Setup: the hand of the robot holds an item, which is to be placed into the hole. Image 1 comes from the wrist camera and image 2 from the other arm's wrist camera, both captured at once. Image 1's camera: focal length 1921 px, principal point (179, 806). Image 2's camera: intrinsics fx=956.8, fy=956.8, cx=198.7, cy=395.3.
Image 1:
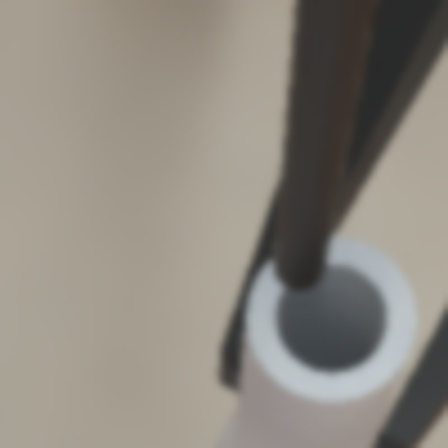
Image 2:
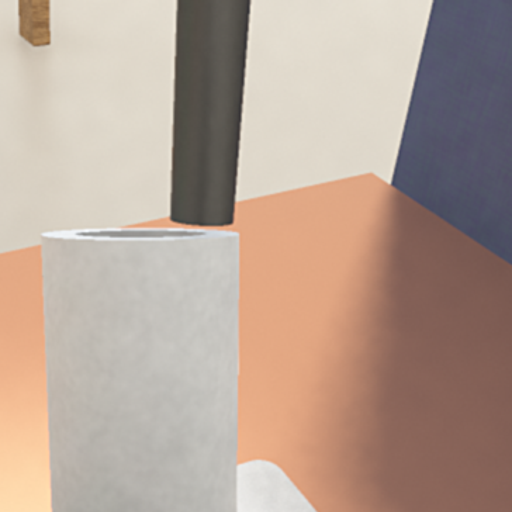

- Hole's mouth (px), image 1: (331, 318)
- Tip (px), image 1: (299, 266)
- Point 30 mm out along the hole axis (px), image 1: (362, 187)
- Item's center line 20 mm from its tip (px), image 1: (315, 149)
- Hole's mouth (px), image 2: (140, 233)
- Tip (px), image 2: (201, 221)
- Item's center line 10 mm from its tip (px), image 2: (209, 83)
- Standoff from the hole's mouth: 1 mm
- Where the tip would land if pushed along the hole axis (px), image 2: (201, 235)
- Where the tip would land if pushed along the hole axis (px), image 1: (298, 270)
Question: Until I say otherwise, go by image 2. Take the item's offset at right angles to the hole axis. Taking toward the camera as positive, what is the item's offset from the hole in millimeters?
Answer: 3 mm
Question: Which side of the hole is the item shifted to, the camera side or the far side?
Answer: The camera side, 3 mm.
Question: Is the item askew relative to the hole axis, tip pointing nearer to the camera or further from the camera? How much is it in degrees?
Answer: 6° further
